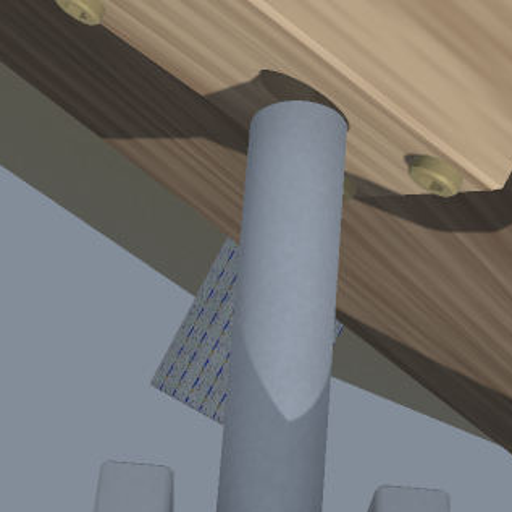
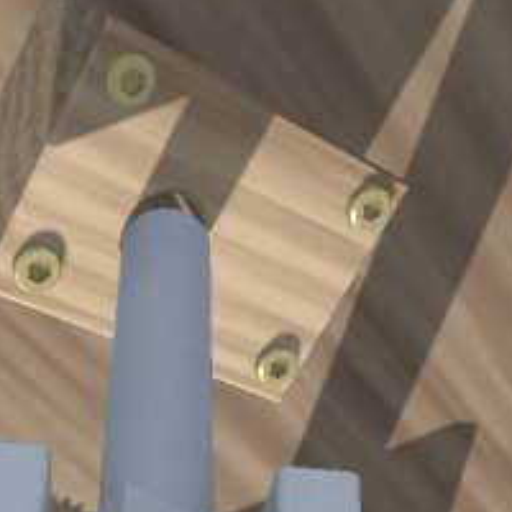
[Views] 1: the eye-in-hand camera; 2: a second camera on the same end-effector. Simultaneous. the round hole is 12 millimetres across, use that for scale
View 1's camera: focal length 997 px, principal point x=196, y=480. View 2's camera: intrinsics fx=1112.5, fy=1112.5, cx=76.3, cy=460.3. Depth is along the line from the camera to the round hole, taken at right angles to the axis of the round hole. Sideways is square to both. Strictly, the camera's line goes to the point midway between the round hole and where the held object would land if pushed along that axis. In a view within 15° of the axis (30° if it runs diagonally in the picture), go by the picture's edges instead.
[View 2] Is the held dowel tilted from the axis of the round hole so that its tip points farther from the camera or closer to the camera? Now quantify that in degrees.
Farther, 10 deg
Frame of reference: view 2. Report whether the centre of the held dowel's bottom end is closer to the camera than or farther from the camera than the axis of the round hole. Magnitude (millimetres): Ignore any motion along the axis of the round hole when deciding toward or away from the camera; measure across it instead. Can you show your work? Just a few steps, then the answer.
View 2: tip at x=165, y=247, round hole at x=166, y=239
View 1: tip at x=298, y=129, round hole at x=299, y=103
Let g be the gap along the axis, d the offset away from view 2's camera, and s the offset downward in view 2
s ≈ 0.9 mm
In view 2 it looks 0.6 mm out along the axis: 0.52 g + 0.86 d = 0.6
In view 1 it looks 2.6 mm out along the axis: 0.95 g - 0.17 d - 0.26 s = 2.6
Solving: g = 2.8 mm, d = -1.0 mm
=> Closer, 1.0 mm
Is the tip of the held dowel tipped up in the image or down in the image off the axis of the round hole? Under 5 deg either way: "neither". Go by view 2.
Up
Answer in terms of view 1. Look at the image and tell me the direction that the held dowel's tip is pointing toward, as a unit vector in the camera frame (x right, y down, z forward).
[0.09, -0.97, 0.21]
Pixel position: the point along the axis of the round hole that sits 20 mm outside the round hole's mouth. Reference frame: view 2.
x=233, y=294
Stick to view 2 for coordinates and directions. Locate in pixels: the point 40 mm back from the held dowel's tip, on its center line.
x=157, y=458
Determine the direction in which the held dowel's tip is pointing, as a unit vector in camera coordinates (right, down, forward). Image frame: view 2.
[0.08, -0.69, 0.72]
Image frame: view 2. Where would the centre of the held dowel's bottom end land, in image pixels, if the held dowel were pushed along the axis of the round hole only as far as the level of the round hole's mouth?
x=157, y=240
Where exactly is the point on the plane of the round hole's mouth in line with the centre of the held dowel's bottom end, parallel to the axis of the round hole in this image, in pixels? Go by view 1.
x=309, y=108
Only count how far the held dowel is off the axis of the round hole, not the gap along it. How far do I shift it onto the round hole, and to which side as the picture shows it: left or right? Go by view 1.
1.3 mm to the left
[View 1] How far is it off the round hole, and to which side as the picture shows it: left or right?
1.3 mm to the right
